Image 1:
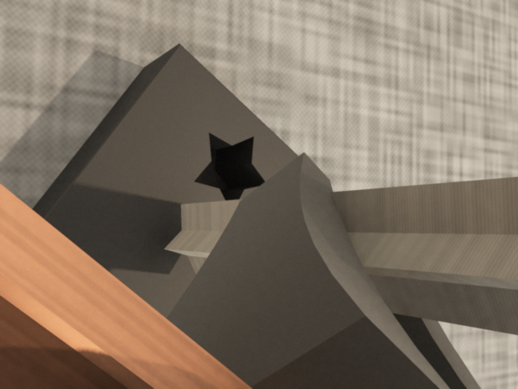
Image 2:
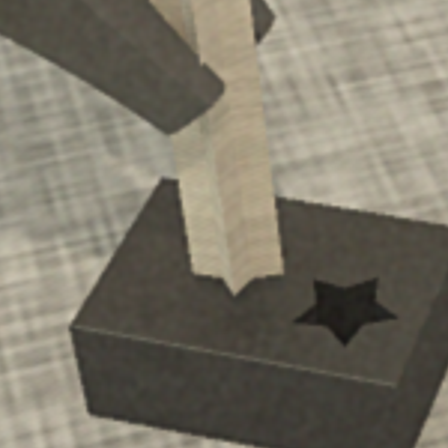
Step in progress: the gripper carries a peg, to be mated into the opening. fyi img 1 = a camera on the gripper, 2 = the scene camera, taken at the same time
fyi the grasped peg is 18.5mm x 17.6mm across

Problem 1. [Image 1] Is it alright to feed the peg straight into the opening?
No. Twist the peg 4° counterclockwise, as seen from its back end. Move the peg 16.9 mm up in the image and 14.5 mm away from the camera. Then guide it straight in.
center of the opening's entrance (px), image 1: (231, 169)
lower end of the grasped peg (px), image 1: (200, 238)
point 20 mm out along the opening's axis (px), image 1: (271, 162)
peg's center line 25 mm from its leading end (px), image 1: (252, 240)
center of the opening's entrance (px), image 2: (345, 308)
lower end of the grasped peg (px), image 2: (240, 263)
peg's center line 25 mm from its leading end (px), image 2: (226, 168)
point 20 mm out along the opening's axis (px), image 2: (338, 235)
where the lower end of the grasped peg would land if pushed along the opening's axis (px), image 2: (244, 290)
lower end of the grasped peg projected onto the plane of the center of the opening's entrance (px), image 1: (187, 237)

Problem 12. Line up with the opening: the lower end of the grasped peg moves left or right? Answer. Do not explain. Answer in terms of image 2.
right
